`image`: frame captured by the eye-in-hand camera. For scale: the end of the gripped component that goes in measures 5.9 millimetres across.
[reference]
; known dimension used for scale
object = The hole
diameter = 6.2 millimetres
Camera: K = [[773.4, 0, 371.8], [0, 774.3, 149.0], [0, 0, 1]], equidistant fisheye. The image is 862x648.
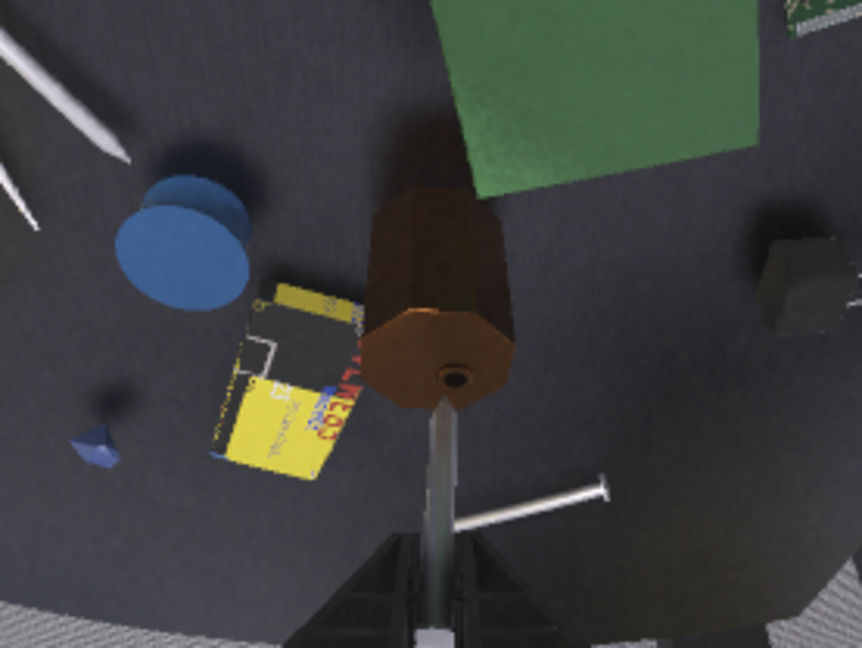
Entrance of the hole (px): [455, 380]
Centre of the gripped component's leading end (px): [444, 396]
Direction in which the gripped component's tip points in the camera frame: [0.10, -0.27, 0.96]
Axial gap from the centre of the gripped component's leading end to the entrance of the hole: 6.1 mm
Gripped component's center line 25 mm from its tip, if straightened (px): [445, 480]
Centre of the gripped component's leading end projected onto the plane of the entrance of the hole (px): [444, 378]
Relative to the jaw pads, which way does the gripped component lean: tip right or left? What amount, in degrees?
Right, 2 degrees
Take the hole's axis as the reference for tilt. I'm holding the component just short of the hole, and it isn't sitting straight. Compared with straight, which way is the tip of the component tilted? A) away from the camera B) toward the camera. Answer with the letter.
A
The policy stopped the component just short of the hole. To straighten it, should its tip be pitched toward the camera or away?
Its tip should be pitched toward the camera.
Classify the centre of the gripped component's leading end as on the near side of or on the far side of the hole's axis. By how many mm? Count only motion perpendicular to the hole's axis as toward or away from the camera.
Near side, 0.9 mm
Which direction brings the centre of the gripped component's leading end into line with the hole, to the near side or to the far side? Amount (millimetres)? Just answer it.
Far side, 0.9 mm
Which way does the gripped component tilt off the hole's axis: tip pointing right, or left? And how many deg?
Right, 1 degree
